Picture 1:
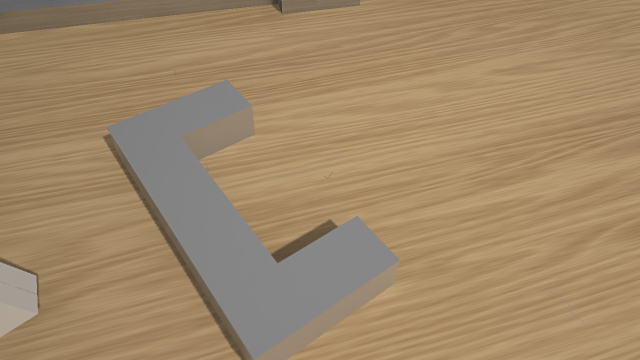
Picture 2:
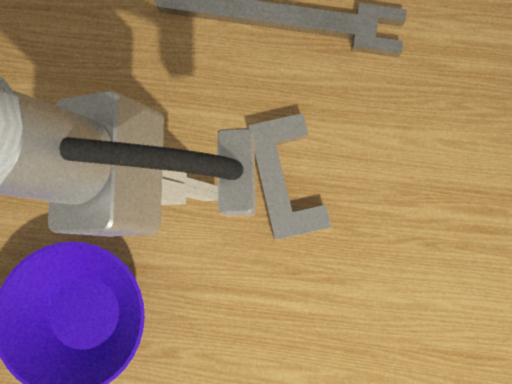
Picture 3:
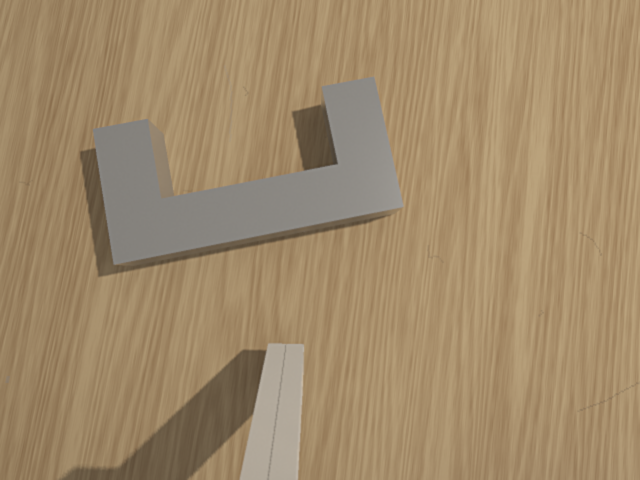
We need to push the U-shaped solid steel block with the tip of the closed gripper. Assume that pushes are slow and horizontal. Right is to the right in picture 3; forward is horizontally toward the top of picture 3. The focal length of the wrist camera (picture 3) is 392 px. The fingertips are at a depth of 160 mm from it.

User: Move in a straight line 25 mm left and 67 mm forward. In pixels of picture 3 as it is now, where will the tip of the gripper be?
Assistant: (229, 197)

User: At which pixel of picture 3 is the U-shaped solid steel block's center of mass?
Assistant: (254, 188)

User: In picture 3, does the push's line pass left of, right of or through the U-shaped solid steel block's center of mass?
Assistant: Left of it

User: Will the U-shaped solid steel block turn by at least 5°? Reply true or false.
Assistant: true
